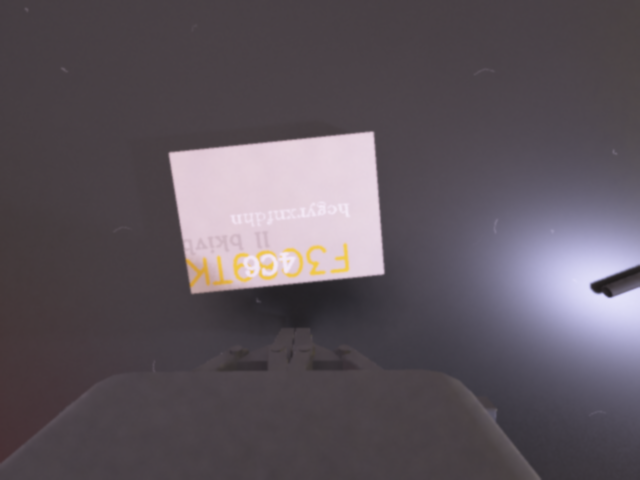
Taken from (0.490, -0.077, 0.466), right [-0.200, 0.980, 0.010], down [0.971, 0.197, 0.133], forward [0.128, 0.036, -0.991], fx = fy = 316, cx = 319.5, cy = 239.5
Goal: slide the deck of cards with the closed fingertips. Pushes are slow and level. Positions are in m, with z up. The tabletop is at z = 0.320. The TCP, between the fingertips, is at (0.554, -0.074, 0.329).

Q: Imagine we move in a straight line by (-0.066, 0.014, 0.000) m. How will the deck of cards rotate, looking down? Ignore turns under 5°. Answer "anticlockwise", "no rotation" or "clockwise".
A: anticlockwise

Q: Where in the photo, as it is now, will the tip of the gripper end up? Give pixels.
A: (357, 202)

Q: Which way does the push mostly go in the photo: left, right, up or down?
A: up

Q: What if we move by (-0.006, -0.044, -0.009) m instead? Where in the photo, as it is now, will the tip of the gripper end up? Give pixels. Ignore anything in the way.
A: (207, 300)
